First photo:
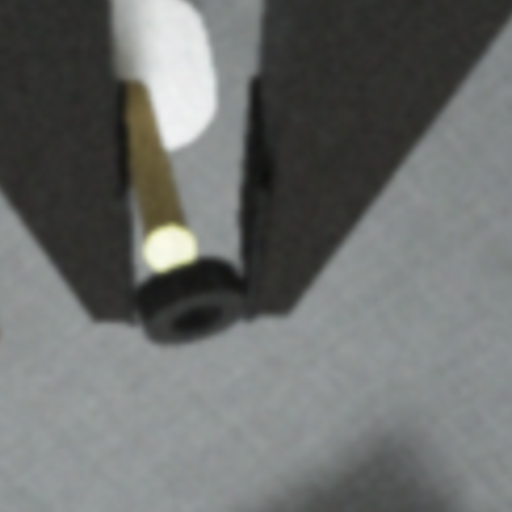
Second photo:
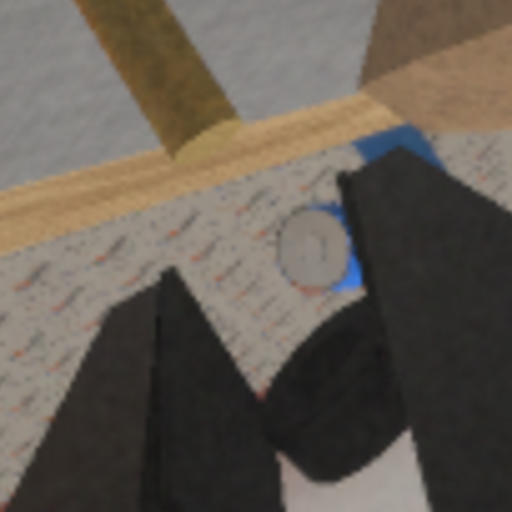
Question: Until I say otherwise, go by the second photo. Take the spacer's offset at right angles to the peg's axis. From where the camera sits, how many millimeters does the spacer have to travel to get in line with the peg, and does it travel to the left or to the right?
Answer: 1.5 mm, to the right

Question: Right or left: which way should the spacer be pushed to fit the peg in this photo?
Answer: It should be pushed to the right.

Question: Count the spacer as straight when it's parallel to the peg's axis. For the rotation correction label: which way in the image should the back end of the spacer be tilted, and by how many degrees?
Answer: Left, 13°

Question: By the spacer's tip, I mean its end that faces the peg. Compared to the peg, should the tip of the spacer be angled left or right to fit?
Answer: Right.

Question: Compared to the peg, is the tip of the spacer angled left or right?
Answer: Left.

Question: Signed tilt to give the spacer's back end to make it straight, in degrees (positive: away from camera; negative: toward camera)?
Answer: -30°

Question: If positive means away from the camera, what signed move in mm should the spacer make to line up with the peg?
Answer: +7.5 mm
